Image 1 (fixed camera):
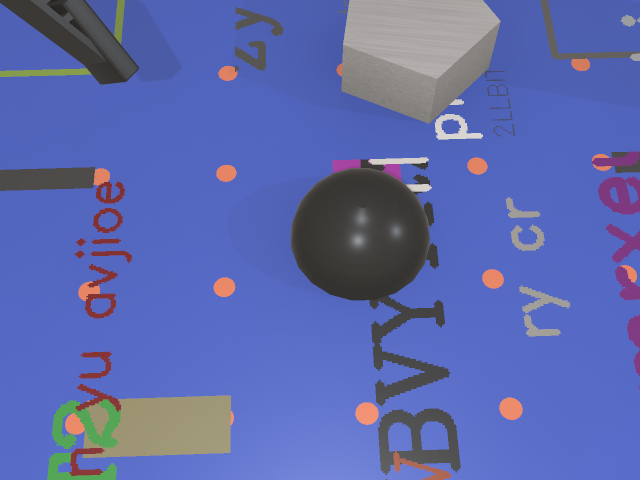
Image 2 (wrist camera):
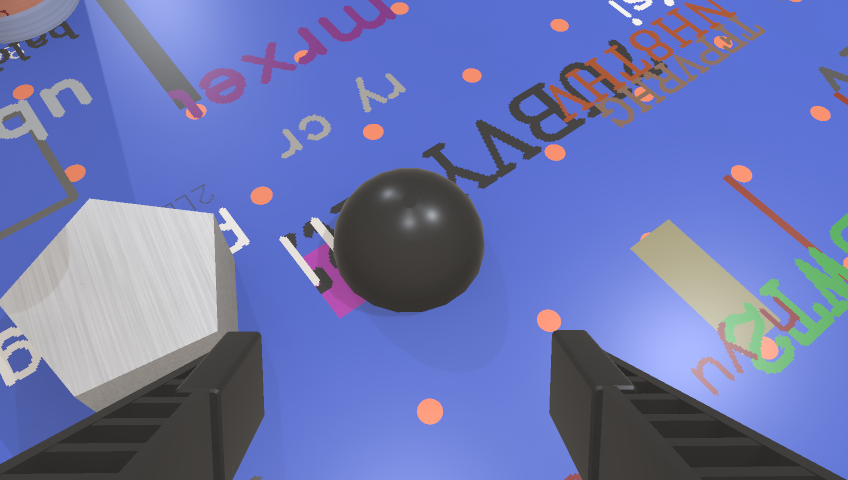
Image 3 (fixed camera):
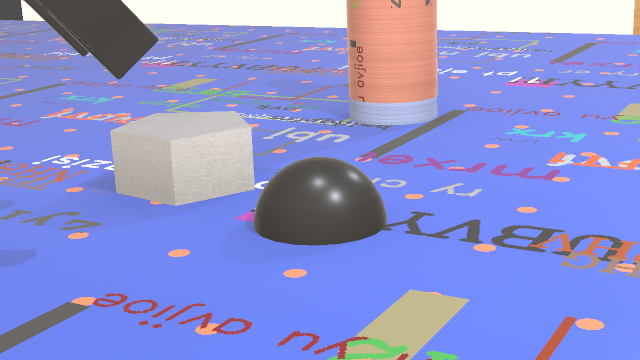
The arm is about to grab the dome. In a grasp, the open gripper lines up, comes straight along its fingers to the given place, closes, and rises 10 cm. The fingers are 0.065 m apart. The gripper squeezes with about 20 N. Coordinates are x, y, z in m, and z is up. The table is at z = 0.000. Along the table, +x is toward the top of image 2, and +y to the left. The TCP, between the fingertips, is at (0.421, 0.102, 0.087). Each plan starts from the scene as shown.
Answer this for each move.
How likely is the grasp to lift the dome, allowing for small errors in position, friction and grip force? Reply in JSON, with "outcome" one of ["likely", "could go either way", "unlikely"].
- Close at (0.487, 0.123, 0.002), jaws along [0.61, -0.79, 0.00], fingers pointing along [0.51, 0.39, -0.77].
{"outcome": "unlikely"}
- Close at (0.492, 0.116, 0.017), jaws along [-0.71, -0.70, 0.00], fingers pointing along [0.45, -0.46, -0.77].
{"outcome": "unlikely"}
